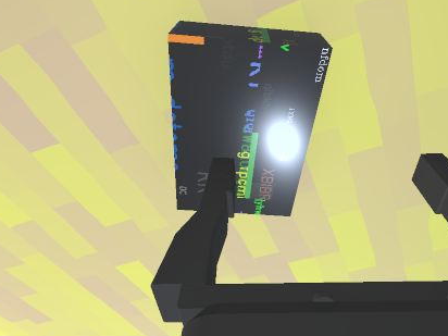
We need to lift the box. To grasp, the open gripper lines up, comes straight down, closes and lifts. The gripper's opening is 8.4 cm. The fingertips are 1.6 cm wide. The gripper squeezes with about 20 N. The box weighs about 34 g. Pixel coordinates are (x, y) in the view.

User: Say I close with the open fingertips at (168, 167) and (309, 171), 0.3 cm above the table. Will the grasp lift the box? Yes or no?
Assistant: Yes
